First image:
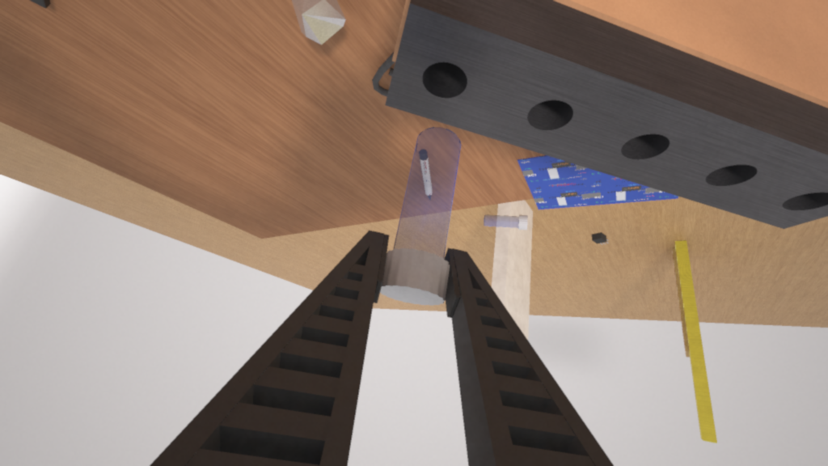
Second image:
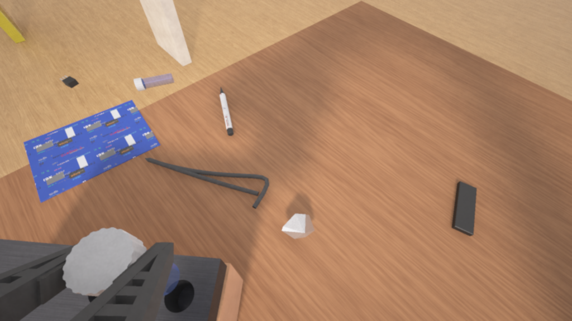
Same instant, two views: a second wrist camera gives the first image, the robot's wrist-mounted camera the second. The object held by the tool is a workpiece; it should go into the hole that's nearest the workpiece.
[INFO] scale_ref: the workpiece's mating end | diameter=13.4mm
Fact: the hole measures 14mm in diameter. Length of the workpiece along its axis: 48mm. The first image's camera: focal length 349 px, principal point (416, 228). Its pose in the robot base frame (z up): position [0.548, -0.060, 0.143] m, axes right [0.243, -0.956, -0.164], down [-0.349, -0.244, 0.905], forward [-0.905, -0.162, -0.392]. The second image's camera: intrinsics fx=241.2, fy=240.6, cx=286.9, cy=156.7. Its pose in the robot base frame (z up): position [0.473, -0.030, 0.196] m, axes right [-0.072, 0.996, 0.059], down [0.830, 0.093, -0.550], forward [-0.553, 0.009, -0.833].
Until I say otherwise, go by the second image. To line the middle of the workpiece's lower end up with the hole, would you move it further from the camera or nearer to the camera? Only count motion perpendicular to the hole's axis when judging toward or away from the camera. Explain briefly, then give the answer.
The second image: tip at (164, 278), hole at (179, 295)
The first image: tip at (439, 140), hole at (444, 81)
Let g be the gap along the axis, d the offset away from the second image's camera, and s the offset downward in the second image
s ≈ -4.6 mm
In the second image it looks 8.6 mm out along the axis: 0.31 g + 0.95 d + 0.05 s = 8.6
In the first image it looks 16.5 mm out along the axis: 0.69 g + 0.25 d - 0.68 s = 16.5
Solving: g = 18.2 mm, d = 3.4 mm
Answer: Nearer
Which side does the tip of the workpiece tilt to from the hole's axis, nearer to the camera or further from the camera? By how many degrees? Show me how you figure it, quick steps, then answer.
If it were straight, the workpiece would be seen about 22° from end-on
It's seen about 21° from end-on
Its back end leans 22 - 21 = 1° nearer to the camera, so its tip points further from the camera
Answer: Further, 1 degree
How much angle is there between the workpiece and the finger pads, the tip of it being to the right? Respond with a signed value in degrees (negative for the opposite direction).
-1
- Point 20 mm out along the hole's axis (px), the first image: (435, 133)
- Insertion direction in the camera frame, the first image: [0.16, -0.90, 0.39]
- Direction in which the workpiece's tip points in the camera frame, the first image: [0.17, -0.90, 0.41]
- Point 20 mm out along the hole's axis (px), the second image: (164, 292)
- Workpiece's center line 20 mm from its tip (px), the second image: (144, 272)
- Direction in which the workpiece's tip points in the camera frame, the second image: [-0.07, 0.54, 0.84]
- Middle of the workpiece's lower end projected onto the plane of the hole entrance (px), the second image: (177, 283)
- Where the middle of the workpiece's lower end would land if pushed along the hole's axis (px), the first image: (447, 95)
